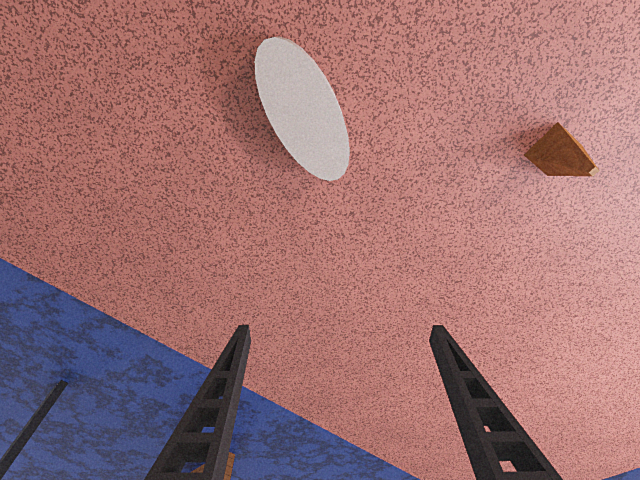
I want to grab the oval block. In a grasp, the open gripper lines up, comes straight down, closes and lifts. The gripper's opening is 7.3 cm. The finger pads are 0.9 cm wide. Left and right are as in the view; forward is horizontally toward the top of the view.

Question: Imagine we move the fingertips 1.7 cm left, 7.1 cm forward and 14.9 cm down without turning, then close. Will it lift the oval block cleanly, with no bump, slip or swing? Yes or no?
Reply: Yes

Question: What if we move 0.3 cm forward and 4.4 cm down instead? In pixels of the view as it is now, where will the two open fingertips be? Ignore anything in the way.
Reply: [264, 262] and [407, 262]

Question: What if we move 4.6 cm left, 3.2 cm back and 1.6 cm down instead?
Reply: [169, 353] and [317, 353]

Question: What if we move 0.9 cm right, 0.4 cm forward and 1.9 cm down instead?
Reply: [275, 293] and [438, 293]
